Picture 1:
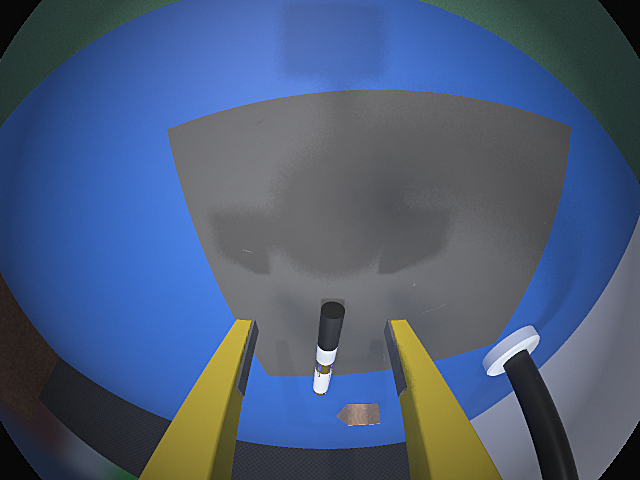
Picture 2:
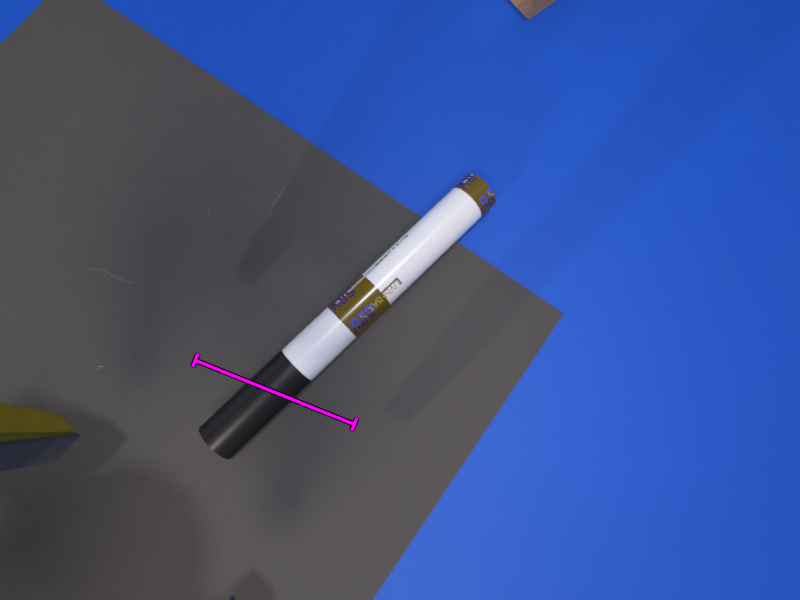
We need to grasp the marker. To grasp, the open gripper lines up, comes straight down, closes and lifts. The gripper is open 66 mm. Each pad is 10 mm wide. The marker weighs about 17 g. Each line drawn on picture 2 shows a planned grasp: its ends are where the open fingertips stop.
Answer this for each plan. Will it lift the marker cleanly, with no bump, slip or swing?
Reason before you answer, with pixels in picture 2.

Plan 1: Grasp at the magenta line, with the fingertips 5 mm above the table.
Open fingertips: (195, 360) and (354, 424)
Way in: clear.
The fingers overlap it by 11 mm from their tips.
Width at the pads: 21 mm
Once gripped, the pads press on it head-on.
Weight: about 17 g
Center of mass: (354, 310), 43 mm horizontally from the middle of where it's gripped
The pads can hold that.
Answer: Yes
